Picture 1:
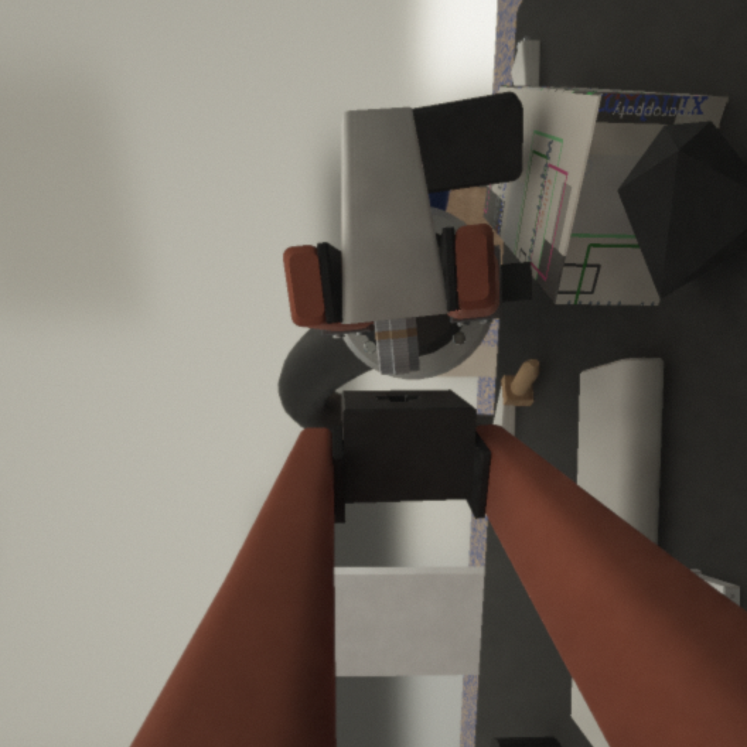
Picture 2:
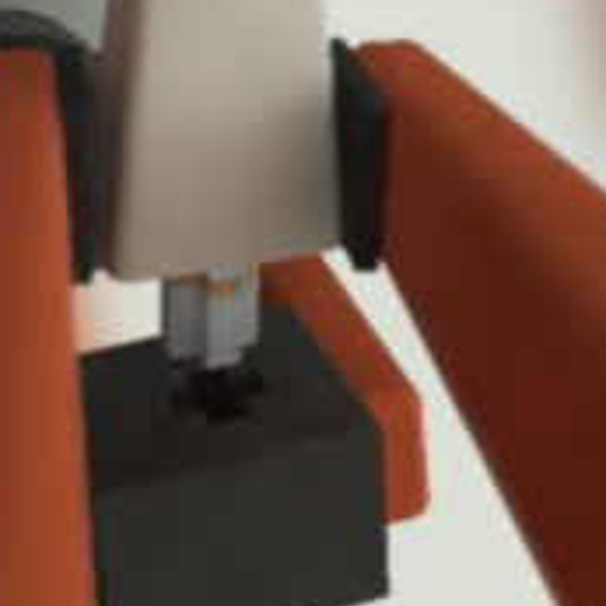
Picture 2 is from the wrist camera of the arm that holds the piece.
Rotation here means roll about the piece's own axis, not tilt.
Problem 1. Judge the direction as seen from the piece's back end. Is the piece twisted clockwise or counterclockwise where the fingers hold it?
Counterclockwise
